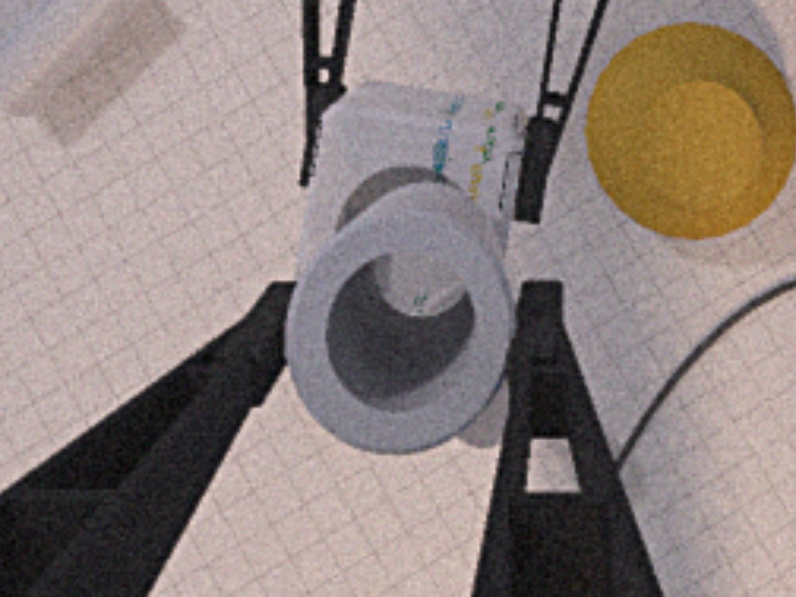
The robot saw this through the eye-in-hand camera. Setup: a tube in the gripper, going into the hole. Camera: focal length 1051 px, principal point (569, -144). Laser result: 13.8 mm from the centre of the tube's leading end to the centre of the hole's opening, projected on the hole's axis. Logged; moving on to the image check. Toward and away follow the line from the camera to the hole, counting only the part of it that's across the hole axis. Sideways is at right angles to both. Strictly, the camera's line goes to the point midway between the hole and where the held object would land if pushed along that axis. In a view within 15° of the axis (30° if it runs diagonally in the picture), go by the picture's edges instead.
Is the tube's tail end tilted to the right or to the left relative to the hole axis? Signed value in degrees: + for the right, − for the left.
0

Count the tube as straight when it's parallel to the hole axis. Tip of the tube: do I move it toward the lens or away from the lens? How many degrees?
Toward the lens, 13°

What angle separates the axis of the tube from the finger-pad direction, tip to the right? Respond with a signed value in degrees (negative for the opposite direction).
-7
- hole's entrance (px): (407, 239)
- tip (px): (424, 262)
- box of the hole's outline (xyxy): [334, 165, 481, 314]
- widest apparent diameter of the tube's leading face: 165 px
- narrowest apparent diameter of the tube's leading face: 153 px
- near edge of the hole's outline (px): (439, 172)
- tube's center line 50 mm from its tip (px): (411, 301)
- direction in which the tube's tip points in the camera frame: [-0.09, 0.25, 0.96]
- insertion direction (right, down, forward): [0.01, 0.05, 1.00]
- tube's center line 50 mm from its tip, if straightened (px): (379, 368)
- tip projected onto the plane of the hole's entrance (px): (433, 241)
